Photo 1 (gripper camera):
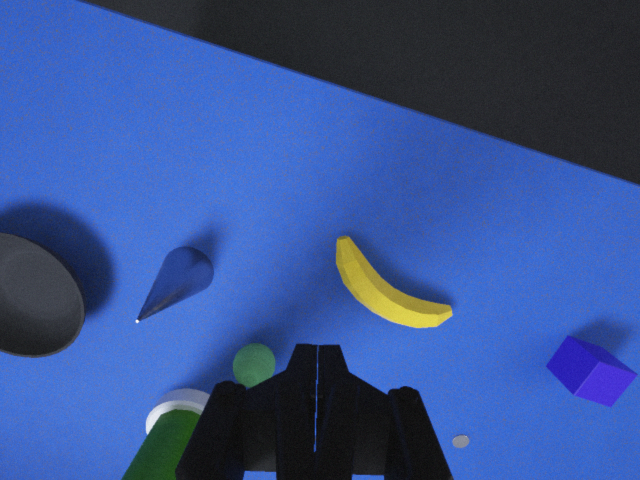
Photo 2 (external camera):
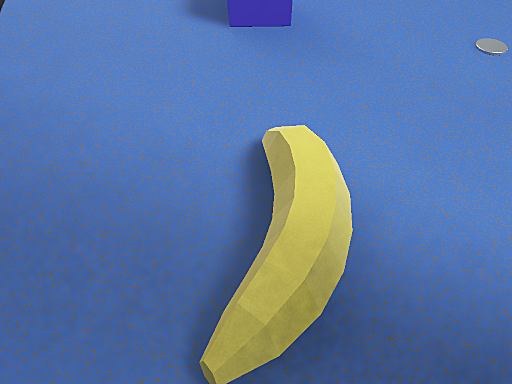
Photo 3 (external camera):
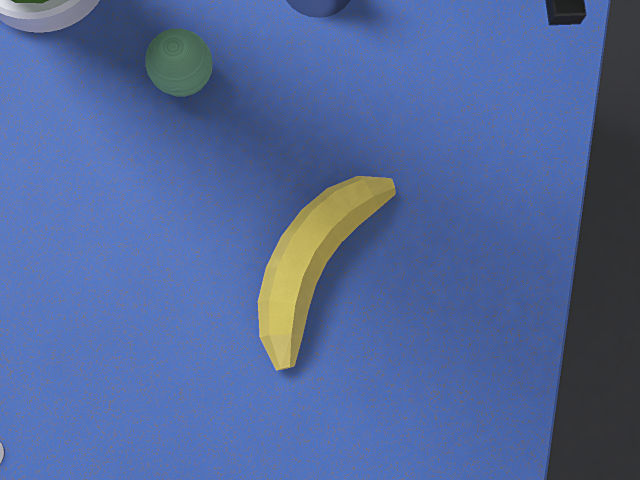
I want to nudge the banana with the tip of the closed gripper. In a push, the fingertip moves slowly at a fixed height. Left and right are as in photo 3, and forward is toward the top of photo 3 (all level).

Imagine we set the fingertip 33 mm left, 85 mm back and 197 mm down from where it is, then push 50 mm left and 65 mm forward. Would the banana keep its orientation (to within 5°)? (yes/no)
no
